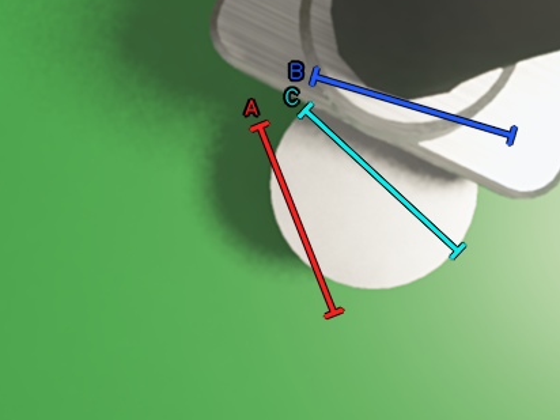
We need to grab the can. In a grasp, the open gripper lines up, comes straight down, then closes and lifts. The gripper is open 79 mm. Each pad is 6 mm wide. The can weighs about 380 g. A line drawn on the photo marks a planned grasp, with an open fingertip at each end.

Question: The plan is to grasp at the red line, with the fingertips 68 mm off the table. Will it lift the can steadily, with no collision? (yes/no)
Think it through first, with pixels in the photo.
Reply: Open fingertips: (259, 126) and (333, 313)
Way in: clear.
The fingers overlap it by 42 mm from their tips.
They meet a corner or a slope.
That's too steep for friction to hold.
Answer: no
